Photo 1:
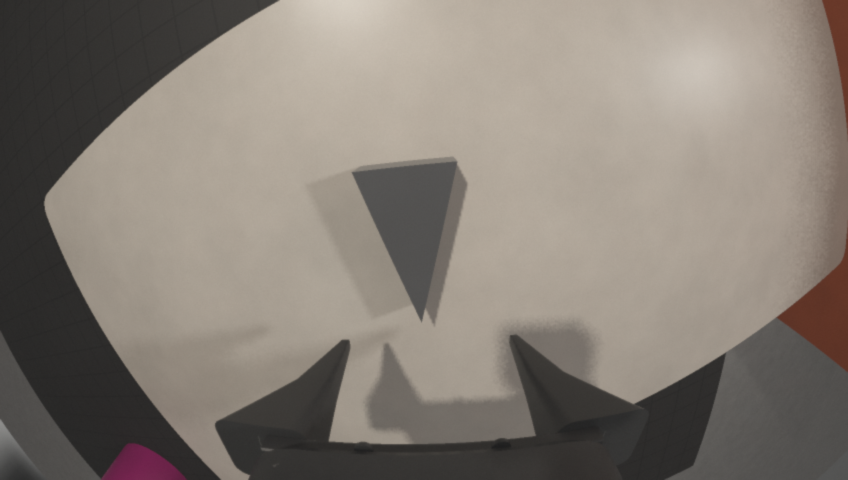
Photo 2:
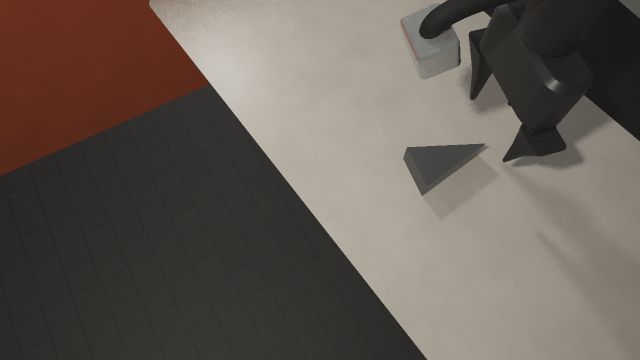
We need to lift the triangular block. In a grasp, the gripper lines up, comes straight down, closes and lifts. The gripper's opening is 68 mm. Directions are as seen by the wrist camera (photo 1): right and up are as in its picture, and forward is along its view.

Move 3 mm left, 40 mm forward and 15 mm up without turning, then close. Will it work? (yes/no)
yes
